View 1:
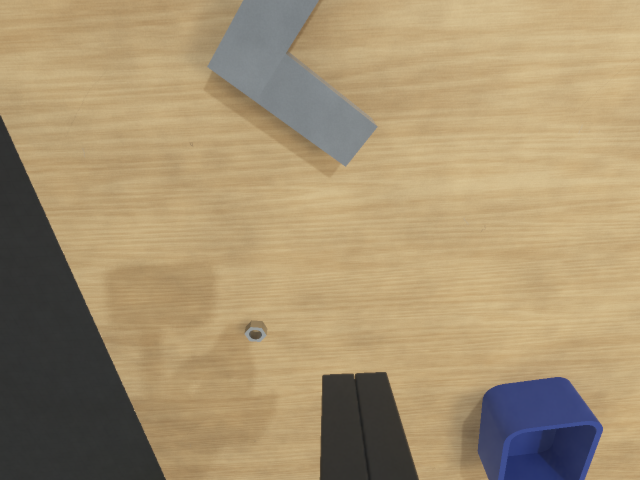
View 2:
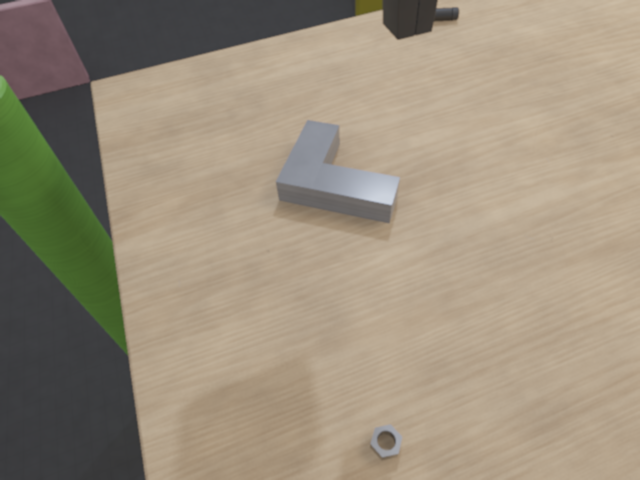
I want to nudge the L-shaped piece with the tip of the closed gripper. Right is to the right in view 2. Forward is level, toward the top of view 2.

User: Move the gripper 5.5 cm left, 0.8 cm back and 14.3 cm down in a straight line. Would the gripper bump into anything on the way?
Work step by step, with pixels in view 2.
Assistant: Path of the gripper's tip: (406, 27) to (310, 230)
Height above the table: 17.1 cm to 2.7 cm
Nothing is in the way.
Answer: No.
